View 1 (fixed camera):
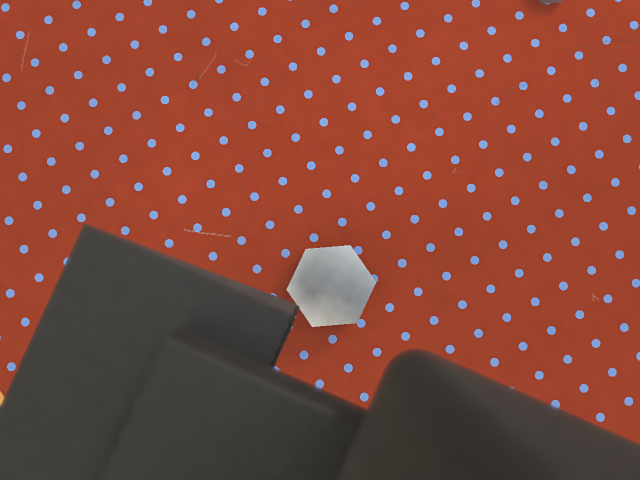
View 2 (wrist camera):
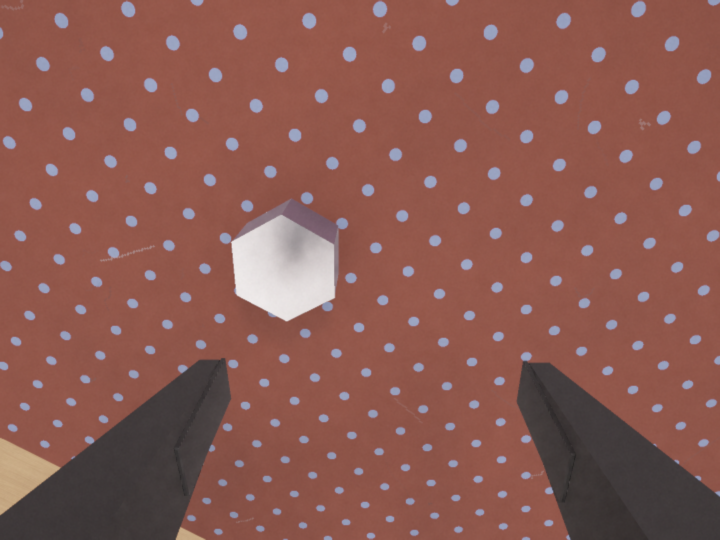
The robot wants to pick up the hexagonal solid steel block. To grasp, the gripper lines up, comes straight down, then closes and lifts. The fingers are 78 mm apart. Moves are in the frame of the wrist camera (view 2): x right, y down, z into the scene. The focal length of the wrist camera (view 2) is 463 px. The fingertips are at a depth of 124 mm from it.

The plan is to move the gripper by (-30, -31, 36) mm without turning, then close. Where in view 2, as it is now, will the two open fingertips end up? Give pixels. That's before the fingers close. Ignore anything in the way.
(170, 266) and (394, 266)

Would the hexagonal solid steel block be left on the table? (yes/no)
no
